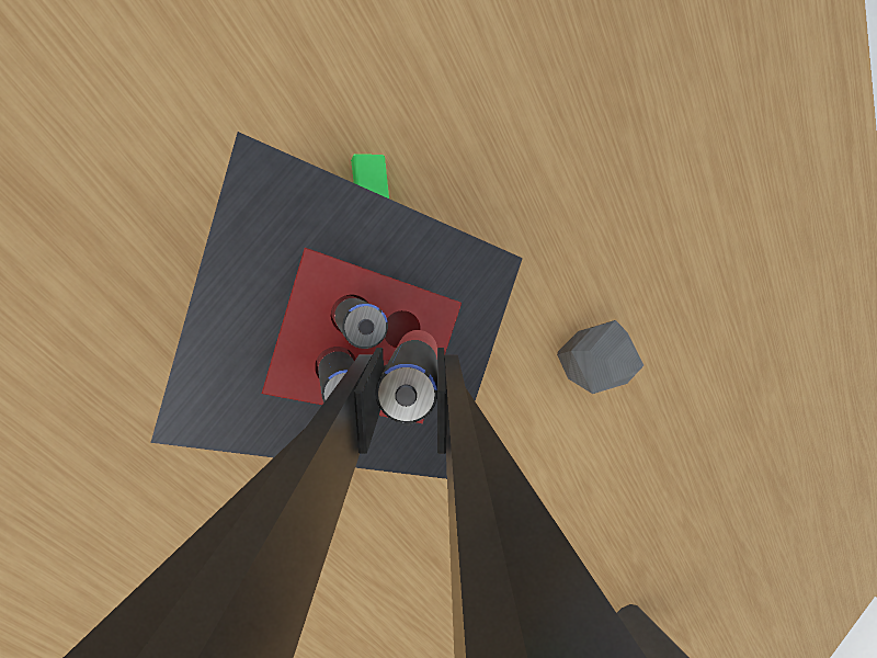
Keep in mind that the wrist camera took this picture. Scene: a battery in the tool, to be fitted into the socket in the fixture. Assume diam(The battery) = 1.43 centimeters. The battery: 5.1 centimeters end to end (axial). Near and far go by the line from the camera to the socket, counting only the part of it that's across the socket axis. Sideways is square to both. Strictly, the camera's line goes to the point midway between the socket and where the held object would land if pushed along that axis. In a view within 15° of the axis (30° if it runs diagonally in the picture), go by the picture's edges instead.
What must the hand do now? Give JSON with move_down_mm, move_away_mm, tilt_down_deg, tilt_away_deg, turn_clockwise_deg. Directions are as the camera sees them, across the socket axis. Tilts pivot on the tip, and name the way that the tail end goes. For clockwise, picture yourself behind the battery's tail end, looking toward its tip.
{"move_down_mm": -3.2, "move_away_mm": -2.2, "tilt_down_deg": -11, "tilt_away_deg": 17, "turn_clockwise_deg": 0}

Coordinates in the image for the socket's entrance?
(402, 329)

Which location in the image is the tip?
(418, 348)

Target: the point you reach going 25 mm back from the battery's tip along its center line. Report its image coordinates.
(413, 366)

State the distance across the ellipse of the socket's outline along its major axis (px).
39

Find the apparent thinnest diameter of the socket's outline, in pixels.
37

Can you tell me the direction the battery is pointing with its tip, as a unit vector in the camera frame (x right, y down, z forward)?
[0.00, -0.18, 0.98]

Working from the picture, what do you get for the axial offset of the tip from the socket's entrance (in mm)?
22.3

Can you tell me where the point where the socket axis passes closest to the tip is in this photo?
(417, 338)

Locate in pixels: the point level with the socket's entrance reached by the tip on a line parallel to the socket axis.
(402, 338)

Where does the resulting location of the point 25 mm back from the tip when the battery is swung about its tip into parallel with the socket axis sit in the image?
(442, 364)
